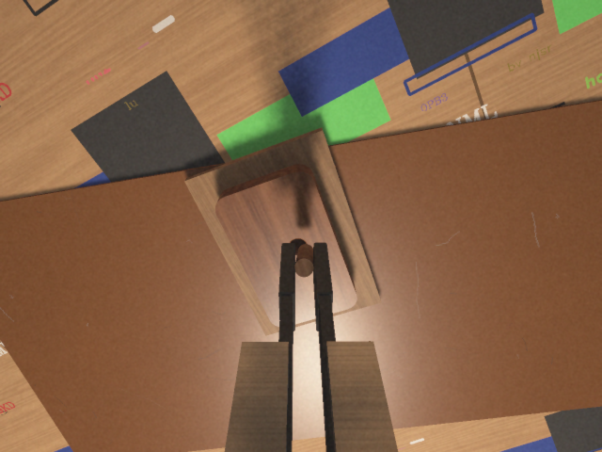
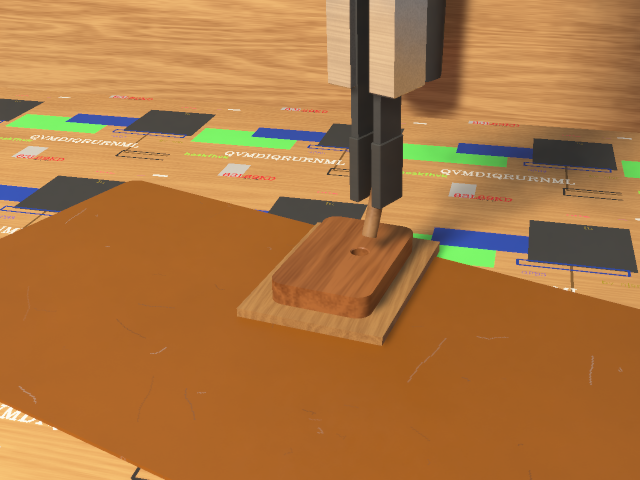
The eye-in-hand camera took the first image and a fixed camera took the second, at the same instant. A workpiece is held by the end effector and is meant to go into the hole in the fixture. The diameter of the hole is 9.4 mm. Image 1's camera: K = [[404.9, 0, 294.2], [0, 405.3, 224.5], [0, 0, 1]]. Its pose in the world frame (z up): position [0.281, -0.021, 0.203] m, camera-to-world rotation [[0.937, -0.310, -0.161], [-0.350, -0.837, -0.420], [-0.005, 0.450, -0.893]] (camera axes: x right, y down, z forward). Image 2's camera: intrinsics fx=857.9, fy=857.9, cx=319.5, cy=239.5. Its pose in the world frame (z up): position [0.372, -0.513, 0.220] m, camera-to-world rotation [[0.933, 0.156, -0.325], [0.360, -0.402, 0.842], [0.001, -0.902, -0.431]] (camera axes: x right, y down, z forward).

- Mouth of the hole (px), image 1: (298, 246)
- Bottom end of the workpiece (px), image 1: (305, 251)
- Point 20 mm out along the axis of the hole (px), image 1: (298, 267)
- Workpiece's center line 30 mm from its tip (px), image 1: (304, 265)
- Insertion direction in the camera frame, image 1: [0.00, -0.45, 0.89]
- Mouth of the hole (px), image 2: (359, 251)
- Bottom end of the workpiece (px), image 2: (369, 236)
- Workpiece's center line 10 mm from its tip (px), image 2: (372, 217)
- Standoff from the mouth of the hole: 9.4 mm
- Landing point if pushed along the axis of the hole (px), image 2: (368, 252)
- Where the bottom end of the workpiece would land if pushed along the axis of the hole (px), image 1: (305, 242)

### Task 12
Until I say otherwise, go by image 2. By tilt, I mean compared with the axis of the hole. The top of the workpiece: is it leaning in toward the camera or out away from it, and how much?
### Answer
Out away from the camera, 17 degrees

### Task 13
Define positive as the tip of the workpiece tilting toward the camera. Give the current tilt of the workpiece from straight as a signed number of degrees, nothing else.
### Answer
17

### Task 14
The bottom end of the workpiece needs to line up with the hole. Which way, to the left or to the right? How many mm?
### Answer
Left, 4.7 mm

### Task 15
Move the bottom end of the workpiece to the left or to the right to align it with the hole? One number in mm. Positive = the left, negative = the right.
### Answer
4.7

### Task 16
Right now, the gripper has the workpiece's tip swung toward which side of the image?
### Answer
Left
